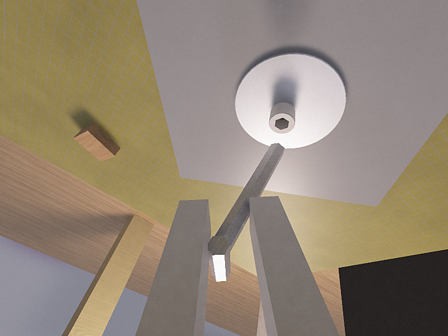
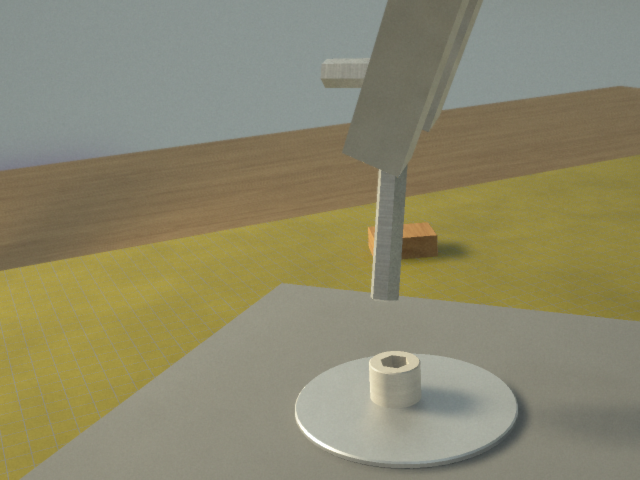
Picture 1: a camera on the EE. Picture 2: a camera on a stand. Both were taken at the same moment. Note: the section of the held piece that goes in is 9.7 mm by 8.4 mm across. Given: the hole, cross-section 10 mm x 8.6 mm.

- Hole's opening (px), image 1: (281, 123)
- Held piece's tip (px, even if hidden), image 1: (277, 148)
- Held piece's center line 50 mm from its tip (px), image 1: (242, 209)
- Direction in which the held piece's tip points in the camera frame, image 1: [0.48, -0.65, 0.59]
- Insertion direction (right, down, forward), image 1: [0.21, -0.71, 0.67]
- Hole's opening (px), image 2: (394, 361)
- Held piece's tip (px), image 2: (384, 300)
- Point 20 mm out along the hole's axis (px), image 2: (392, 305)
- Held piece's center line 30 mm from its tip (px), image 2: (390, 208)
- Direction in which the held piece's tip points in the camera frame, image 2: [-0.06, 1.00, 0.05]
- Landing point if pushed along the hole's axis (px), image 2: (386, 359)
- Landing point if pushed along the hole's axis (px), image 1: (279, 127)
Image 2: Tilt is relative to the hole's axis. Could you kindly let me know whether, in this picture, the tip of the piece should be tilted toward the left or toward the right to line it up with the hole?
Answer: The tip should be tilted toward the right.
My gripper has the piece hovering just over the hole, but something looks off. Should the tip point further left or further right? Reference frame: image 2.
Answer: Further right.
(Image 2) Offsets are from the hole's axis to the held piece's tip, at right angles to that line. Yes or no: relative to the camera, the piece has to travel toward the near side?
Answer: Yes
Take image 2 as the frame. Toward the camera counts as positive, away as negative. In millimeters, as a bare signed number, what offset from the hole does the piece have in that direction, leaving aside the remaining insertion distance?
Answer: -1.9
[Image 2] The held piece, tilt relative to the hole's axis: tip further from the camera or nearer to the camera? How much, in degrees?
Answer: Nearer, 15.2 degrees
